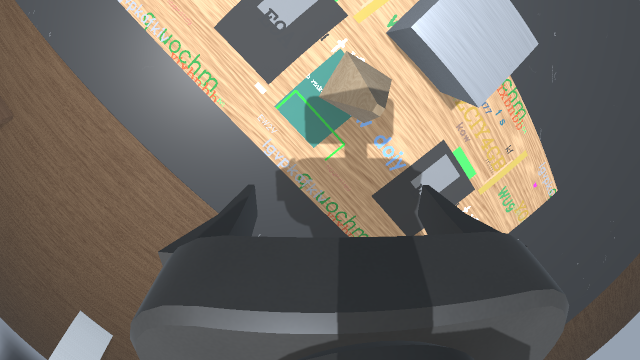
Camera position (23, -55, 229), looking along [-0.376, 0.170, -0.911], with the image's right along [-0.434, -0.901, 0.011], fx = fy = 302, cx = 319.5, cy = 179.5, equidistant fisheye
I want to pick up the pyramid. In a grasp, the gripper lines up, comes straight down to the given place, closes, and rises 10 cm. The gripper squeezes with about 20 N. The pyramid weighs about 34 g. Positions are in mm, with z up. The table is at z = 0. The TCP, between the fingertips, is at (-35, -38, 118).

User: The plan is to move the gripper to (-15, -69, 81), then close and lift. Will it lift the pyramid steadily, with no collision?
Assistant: Yes.

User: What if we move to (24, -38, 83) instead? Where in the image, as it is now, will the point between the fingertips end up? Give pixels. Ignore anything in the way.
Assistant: (282, 65)

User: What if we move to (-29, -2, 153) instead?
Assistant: (242, 273)
